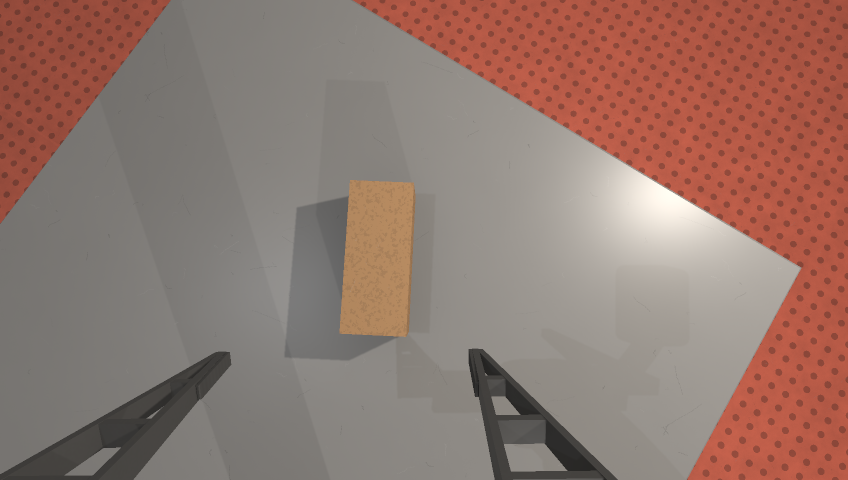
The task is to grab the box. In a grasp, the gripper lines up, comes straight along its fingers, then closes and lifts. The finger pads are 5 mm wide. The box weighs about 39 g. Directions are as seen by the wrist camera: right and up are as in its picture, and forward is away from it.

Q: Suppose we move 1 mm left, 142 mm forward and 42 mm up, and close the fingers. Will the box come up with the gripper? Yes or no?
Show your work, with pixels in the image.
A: Open fingertips: [318, 240] and [445, 239]
Their height above the table: 19 mm
Way in: clear.
The fingers overlap it by 23 mm from their tips.
Width at the pads: 41 mm
Once gripped, the pads press on it head-on.
Weight: about 39 g
Center of mass: [380, 259]
The pads can hold that.
Answer: Yes

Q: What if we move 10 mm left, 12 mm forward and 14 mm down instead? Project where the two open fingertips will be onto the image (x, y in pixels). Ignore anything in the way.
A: [217, 384] and [438, 382]

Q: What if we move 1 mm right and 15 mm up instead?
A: [233, 316] and [471, 313]

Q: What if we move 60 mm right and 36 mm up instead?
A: [396, 258] and [634, 255]

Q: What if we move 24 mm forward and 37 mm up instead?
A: [255, 253] and [462, 251]
